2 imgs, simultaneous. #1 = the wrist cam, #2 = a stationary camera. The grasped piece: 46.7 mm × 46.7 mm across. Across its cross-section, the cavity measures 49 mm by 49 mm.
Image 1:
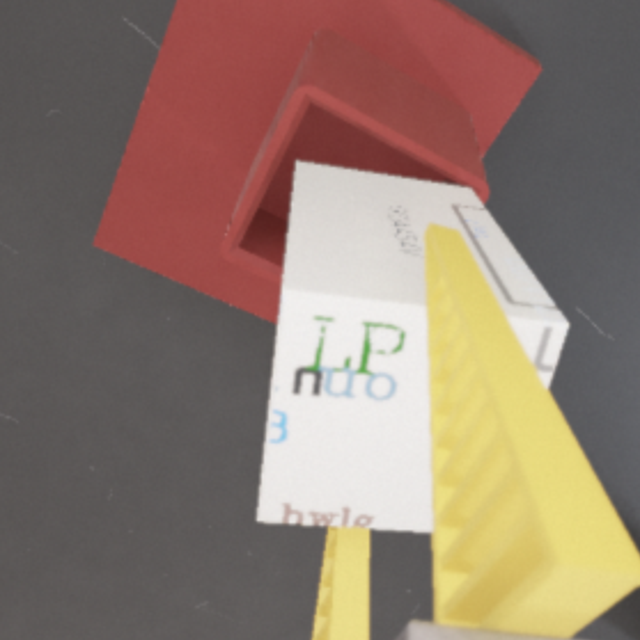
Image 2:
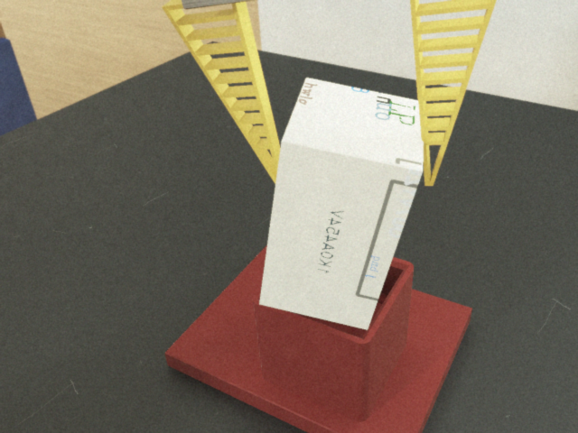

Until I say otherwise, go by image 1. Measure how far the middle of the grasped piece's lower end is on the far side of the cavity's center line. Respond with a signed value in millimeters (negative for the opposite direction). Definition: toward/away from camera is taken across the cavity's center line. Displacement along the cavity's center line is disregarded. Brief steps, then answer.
Image 1: leading end at [371, 257], cavity at [351, 222]
Image 2: leading end at [321, 278], cavity at [335, 282]
Let g be the gap along the axis, d the offset away from image 1's camera, and s the offset to the right in image 1
s ≈ 6.3 mm
In image 1 it looks 8.7 mm out along the axis: 0.48 g + 0.88 d - 0.03 s = 8.7
In image 2 it looks 1.7 mm out along the axis: 0.74 g + 0.03 d - 0.67 s = 1.7
Solving: g = 7.8 mm, d = 5.9 mm
Answer: +5.9
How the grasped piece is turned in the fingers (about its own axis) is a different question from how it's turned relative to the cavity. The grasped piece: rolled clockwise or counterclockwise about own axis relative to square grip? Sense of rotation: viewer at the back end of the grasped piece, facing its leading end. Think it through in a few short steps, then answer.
Across its leading end, its midline runs from [289, 245] to [450, 267]
Square in the fingers, that would run from [290, 237] to [448, 275]
So it's rolled about 6° counterclockwise
Answer: Counterclockwise
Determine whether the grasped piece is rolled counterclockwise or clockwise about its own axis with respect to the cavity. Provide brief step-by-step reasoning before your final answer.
Across its leading end, its midline runs from [289, 245] to [450, 267]
Matched to the cavity, that would run from [296, 220] to [440, 290]
So it's rolled about 19° counterclockwise
Answer: Counterclockwise
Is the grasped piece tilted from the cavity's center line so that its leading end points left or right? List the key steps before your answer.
Leading end at [371, 257]
50 mm back along its center line: [387, 339]
If it were straight, that would be at [365, 373]
The difference has a component of 18.6 px right
At about 4.56 px/mm, that's 18.6 / 4.56 = 4.1 mm
Its back end leans asin(4.1 / 50) = 5° that way, so its leading end points left
Answer: Left
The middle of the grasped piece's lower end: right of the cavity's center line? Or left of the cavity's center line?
Right
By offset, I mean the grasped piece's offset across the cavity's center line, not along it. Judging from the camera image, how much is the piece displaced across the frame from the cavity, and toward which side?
6.3 mm toward the right
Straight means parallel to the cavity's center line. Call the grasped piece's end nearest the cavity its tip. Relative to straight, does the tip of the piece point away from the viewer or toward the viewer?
away
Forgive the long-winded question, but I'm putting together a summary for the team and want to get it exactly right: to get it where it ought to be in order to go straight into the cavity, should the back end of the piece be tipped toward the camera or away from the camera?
Away
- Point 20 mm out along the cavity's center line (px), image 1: [347, 260]
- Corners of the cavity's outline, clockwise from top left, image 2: [313, 239], [403, 266], [361, 335], [263, 298]
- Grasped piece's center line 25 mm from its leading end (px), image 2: [330, 238]
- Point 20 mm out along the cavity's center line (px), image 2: [334, 248]
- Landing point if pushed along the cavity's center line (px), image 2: [321, 291]
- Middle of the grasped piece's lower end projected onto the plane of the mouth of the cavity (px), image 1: [372, 243]
